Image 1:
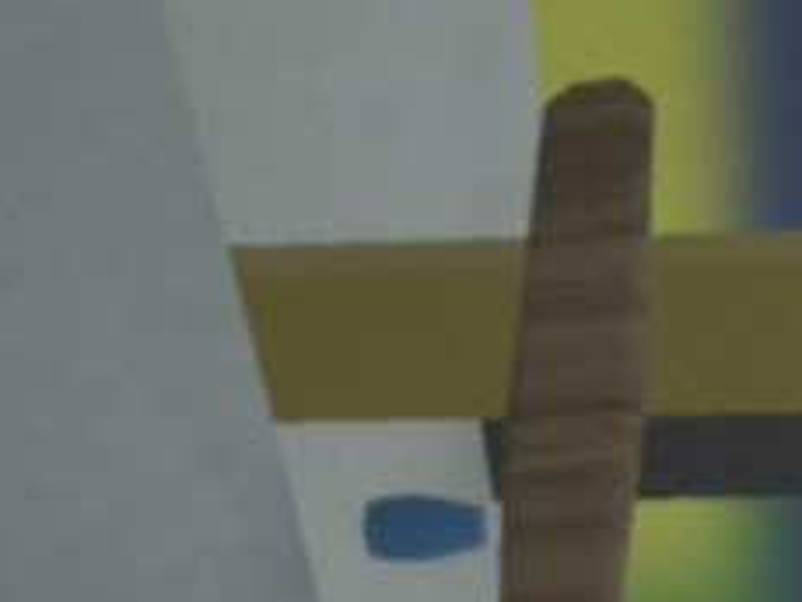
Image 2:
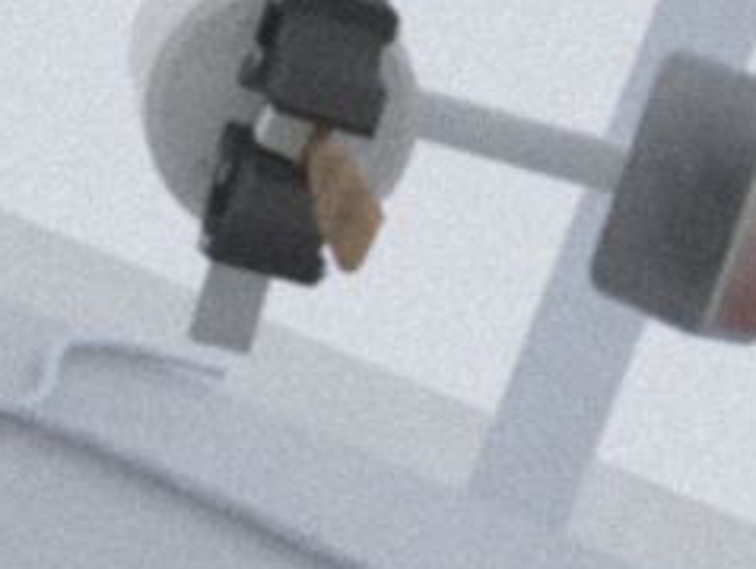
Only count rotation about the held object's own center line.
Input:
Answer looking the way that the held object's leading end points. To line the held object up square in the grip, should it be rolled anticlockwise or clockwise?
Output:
clockwise
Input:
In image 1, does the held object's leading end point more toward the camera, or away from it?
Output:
away
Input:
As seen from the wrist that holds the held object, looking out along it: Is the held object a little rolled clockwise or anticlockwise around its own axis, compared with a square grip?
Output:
anticlockwise
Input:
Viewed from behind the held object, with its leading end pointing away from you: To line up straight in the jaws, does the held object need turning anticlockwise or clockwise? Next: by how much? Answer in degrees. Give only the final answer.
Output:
clockwise, 9°
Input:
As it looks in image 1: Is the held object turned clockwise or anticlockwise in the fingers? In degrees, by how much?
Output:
anticlockwise, 9°
